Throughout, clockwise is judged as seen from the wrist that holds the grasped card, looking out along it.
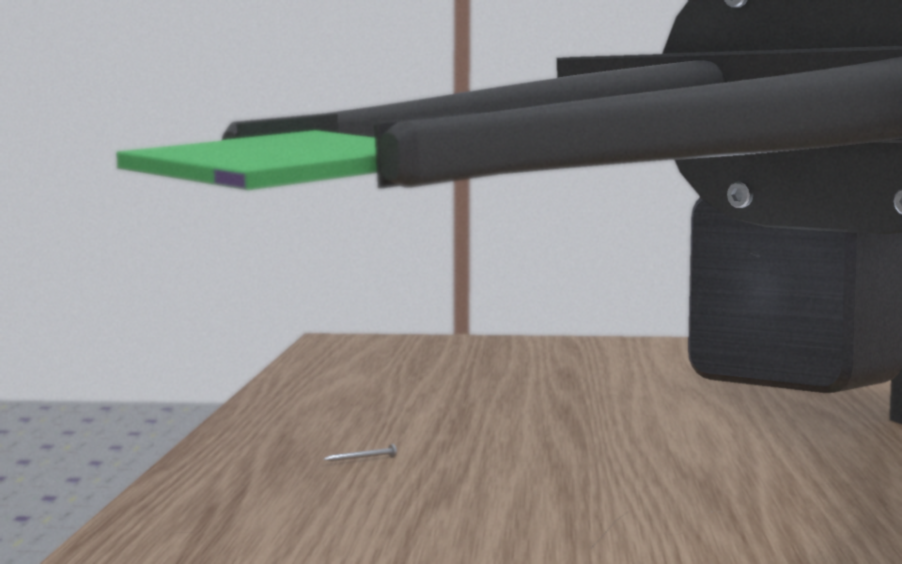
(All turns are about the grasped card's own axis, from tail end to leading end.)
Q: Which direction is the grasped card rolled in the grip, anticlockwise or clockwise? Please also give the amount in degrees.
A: anticlockwise, 4°
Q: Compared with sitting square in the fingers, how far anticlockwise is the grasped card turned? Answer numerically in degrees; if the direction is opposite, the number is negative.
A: 4
